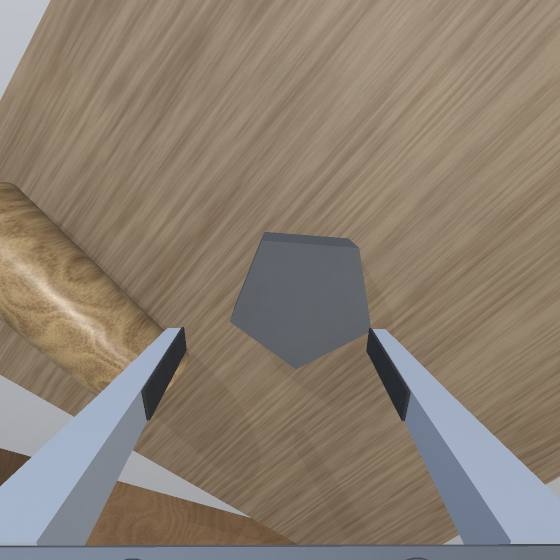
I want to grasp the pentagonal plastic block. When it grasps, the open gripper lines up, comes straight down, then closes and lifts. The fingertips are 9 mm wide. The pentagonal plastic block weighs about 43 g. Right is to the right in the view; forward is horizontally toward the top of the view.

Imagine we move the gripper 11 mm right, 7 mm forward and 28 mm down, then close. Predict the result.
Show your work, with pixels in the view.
Open fingertips: (229, 291) and (376, 292)
Their height above the table: 13 mm
Way in: clear.
The fingers overlap it by 6 mm from their tips.
Width at the pads: 55 mm
Once gripped, the pads press on it about 20° from head-on.
Weight: about 43 g
Center of mass: (301, 296), 4 mm horizontally from the middle of where it's gripped
The pads can hold that.
Answer: It's held firmly, and lifts cleanly.
